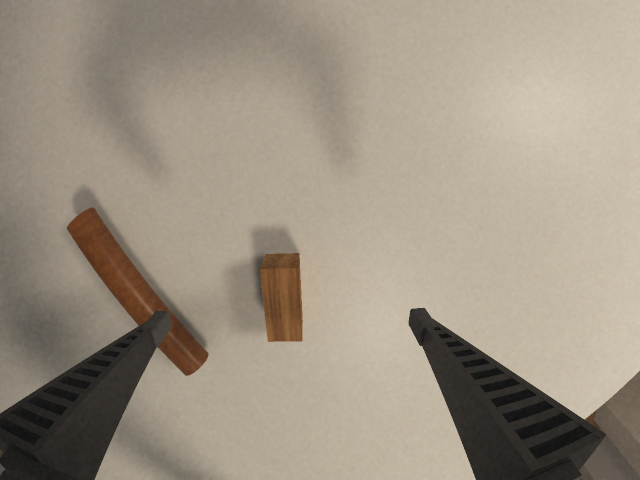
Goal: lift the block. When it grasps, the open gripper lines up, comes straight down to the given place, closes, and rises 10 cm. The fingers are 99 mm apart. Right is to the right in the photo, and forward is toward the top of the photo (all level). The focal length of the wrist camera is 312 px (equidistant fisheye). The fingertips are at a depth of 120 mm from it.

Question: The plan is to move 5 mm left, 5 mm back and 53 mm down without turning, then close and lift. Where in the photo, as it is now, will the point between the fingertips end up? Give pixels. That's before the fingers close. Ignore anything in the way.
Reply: (283, 278)

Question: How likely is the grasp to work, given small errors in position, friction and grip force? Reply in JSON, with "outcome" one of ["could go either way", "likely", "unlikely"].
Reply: {"outcome": "could go either way"}
